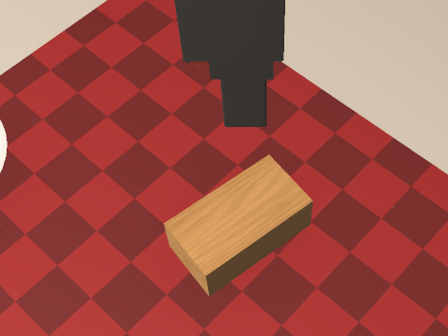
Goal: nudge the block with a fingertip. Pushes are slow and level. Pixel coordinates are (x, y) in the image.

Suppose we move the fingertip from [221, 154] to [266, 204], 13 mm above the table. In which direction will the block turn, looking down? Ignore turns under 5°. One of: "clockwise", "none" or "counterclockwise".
clockwise
